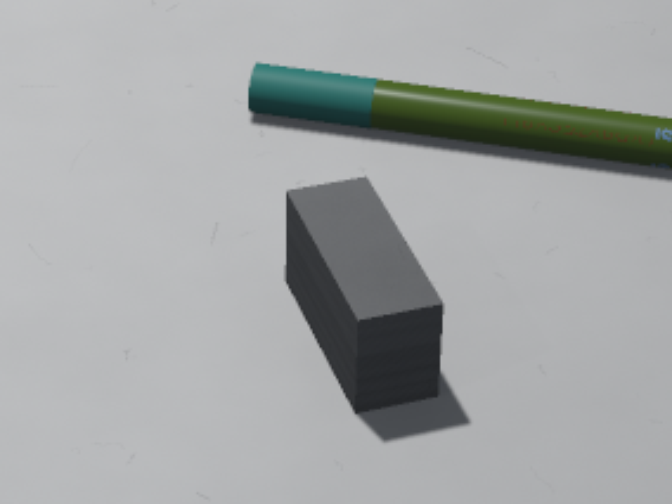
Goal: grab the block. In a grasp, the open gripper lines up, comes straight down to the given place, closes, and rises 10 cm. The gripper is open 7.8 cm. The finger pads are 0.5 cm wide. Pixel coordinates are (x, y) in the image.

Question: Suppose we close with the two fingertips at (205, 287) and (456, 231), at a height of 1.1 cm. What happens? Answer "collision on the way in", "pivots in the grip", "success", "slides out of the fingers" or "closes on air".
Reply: success
